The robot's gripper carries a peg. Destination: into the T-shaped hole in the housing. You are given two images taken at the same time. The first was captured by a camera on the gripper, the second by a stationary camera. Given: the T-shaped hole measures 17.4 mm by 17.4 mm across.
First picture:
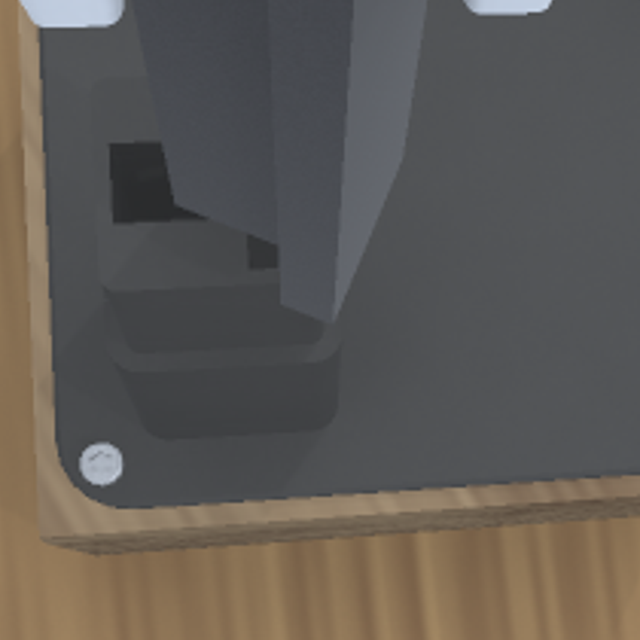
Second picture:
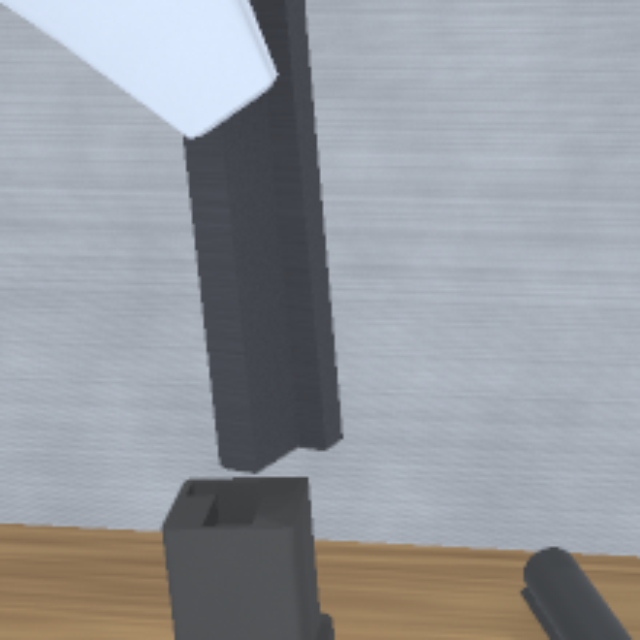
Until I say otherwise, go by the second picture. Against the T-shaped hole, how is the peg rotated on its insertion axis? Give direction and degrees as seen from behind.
Clockwise 25.6°
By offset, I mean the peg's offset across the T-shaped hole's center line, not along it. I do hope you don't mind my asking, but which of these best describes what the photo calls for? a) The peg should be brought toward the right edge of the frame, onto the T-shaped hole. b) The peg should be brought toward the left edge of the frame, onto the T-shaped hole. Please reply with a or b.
b
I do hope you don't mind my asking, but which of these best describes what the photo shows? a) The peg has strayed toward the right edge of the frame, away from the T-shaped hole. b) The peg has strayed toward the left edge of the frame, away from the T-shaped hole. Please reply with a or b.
a
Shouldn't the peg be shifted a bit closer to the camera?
Yes
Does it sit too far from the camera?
Yes.
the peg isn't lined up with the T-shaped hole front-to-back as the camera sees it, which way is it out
back, away from the camera
